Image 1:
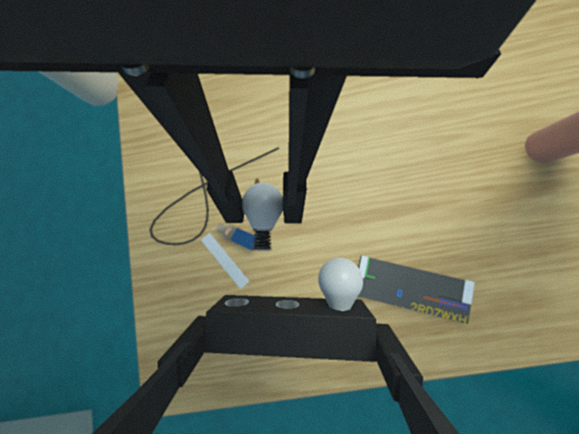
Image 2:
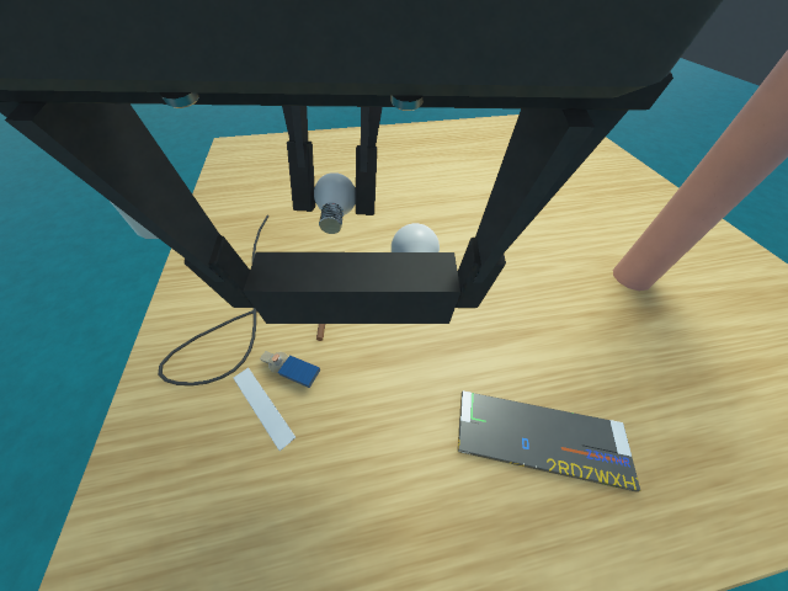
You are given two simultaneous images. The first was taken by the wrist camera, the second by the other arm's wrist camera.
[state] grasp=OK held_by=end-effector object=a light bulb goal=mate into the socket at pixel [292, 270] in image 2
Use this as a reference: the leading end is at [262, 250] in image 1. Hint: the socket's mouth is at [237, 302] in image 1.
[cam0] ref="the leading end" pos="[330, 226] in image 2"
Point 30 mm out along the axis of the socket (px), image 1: [238, 249]
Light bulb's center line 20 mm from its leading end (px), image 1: [262, 215]
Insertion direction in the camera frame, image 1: [-0.01, 1.00, -0.02]
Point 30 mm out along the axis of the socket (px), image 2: [303, 225]
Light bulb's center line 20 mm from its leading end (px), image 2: [334, 202]
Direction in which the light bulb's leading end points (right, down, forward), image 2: [0.01, 0.81, -0.58]
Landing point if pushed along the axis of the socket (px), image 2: [323, 271]
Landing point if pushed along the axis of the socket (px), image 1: [261, 303]
